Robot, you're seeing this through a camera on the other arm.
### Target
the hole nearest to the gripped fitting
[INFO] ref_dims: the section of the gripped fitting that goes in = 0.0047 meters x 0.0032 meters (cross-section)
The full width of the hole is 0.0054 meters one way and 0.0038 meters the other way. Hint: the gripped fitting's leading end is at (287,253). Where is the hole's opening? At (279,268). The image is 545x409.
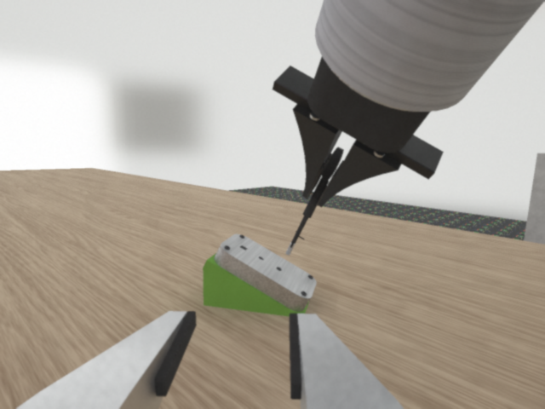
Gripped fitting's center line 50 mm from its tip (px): (319,189)
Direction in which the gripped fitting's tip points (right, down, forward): [-0.40, 0.86, 0.32]
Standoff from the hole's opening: 11 mm
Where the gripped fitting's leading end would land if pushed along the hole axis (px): (280,266)
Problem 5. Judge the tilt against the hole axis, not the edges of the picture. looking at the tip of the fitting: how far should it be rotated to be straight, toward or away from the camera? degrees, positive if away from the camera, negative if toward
-4°
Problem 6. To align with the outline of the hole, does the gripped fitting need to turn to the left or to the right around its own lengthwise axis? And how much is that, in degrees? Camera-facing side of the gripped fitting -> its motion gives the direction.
Can't tell exactly from this view: probably between 46° left and 22° right. I'd look again from closer, or from another side.
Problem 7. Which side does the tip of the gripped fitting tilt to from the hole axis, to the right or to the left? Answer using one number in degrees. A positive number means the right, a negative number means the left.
2
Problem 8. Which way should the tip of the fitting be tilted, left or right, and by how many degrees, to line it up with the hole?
Left, 2 degrees
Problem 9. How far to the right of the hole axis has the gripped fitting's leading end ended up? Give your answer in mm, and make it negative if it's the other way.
0
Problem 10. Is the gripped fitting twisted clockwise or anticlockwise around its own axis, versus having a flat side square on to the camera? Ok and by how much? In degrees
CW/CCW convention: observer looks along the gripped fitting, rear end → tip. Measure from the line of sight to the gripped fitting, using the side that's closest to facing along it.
Hard to tell from this view: somewhere between 41° clockwise and 27° anticlockwise. I'd look again from closer, or from another side.
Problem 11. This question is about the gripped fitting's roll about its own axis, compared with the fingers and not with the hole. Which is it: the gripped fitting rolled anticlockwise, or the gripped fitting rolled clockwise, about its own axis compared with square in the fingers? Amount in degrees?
Hard to tell from this view: somewhere between 59° clockwise and 9° anticlockwise. I'd look again from closer, or from another side.
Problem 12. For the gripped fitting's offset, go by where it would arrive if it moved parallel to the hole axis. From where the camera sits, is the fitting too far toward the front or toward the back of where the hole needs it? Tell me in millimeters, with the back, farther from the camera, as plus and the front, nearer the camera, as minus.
+4 mm
